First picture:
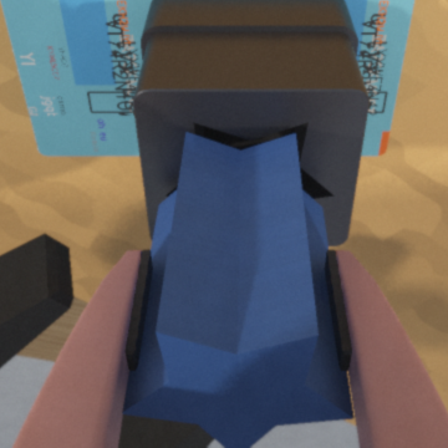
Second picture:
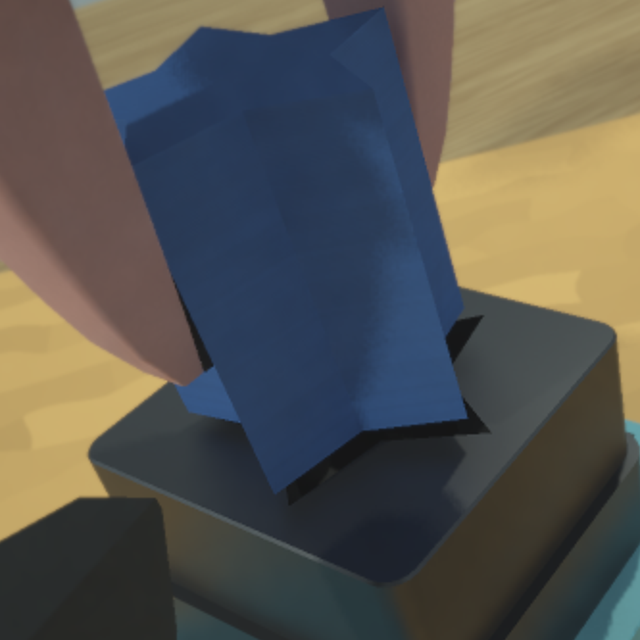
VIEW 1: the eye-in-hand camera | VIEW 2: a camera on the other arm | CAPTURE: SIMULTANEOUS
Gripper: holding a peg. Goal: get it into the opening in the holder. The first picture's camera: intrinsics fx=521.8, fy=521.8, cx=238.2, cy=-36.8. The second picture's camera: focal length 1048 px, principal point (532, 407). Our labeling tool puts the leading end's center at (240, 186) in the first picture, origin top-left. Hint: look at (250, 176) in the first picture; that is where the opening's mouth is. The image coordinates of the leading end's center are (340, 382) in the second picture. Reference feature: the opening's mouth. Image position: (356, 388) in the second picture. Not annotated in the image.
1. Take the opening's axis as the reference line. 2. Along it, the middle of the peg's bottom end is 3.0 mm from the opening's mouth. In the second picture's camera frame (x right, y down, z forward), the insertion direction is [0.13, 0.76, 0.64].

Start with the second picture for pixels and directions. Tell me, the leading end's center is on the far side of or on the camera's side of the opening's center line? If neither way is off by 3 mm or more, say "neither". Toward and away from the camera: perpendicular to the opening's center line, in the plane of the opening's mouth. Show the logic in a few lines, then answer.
The second picture: leading end at (340, 382), opening at (356, 388)
The first picture: leading end at (240, 186), opening at (250, 176)
Let g be the gap along the axis, d the offset away from the second picture's camera, and s the offset to the right in the second picture
s ≈ -1.8 mm
In the second picture it looks 1.4 mm out along the axis: 0.81 g + 0.59 d = 1.4
In the first picture it looks 2.3 mm out along the axis: 0.77 g - 0.48 d + 0.42 s = 2.3
Solving: g = 2.9 mm, d = -1.7 mm
Answer: neither
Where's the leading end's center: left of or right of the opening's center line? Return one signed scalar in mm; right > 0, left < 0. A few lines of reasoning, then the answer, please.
Leading end at (340, 382), opening at (356, 388)
Gap along the axis ≈ 3.0 mm
Pushed straight in, it lands at (345, 399)
Its miss has a component of 12.9 px left
Scale that way ≈ 6.99 px/mm
Offset = 12.9 / 6.99 = 1.8 mm
Answer: -1.8
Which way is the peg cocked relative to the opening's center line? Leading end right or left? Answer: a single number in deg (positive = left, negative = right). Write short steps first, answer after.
Leading end at (340, 382)
30 mm back along its center line: (270, 195)
If it were straight, that would be at (281, 195)
The difference has a component of 11.3 px left
At about 8.17 px/mm, that's 11.3 / 8.17 = 1.4 mm
Its rear end leans asin(1.4 / 30) = 3° that way, so its leading end points right
Answer: -3
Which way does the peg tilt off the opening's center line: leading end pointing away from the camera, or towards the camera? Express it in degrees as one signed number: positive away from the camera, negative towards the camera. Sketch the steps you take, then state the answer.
Leading end at (340, 382)
30 mm back along its center line: (270, 195)
If it were straight, that would be at (281, 195)
The difference has a component of 3.0 px away from the camera
At about 3.57 px/mm, that's 3.0 / 3.57 = 0.8 mm
Its rear end leans asin(0.8 / 30) = 2° that way, so its leading end points towards the camera
Answer: -2
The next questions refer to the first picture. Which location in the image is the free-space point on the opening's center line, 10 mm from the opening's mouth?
(250, 211)
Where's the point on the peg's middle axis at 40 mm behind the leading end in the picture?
(237, 360)
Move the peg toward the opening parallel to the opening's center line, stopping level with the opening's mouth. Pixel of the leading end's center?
(240, 177)
